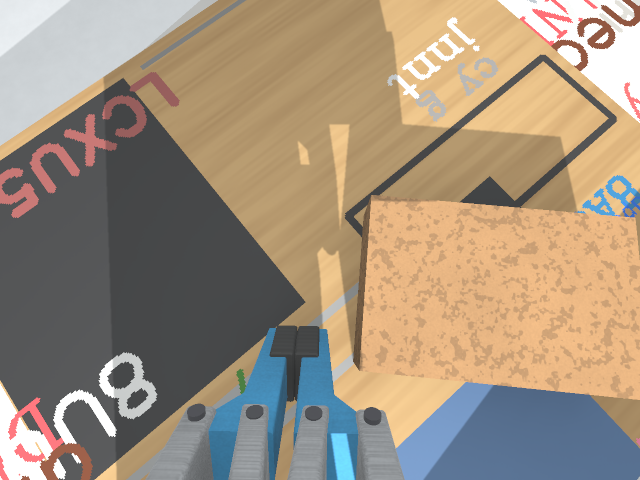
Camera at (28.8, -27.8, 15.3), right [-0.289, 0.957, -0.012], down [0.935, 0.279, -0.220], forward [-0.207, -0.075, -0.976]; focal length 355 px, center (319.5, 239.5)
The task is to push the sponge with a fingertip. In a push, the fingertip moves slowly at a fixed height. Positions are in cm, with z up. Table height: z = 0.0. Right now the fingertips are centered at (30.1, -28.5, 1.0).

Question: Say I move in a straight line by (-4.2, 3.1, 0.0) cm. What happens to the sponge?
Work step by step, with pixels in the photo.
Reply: The push goes from (298, 347) to (401, 267).
In the photo, it goes mostly right.
The center of mass is at (486, 293). Projected to the push's height, it's at (482, 294).
The push's line passes above the center of mass.
Pushing right, above the center of mass, turns it clockwise.
Answer: It slides, and turns clockwise by about 10° (seen from above).
